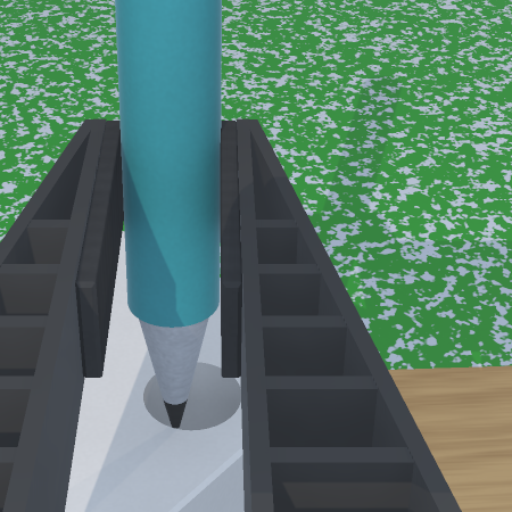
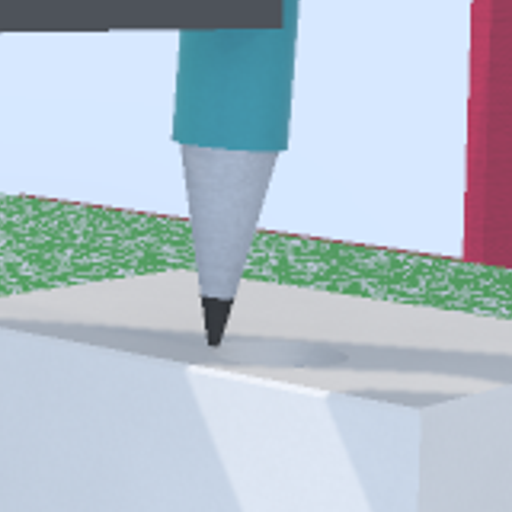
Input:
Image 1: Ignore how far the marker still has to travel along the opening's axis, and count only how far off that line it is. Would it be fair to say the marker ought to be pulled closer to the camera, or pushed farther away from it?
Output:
pushed
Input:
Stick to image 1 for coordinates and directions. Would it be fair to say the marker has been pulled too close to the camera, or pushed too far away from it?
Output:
pulled
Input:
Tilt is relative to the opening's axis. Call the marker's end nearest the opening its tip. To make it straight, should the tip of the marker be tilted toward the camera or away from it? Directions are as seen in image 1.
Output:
The tip should be tilted 3° away from the camera.
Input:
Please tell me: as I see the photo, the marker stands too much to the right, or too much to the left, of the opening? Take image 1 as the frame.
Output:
Too much to the left
